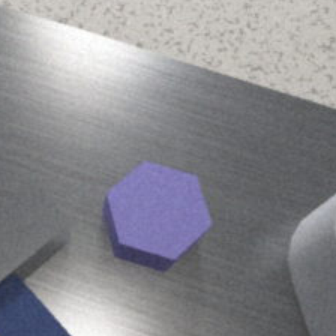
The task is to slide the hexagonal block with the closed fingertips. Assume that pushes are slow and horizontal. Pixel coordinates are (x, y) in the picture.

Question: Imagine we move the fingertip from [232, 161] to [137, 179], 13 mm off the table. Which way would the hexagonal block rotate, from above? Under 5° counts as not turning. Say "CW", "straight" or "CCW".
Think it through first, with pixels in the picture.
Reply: In the picture, it goes mostly left.
The center of mass is at [154, 217].
The push's line passes above the center of mass.
Pushing left, above the center of mass, turns it counterclockwise.
Answer: CCW
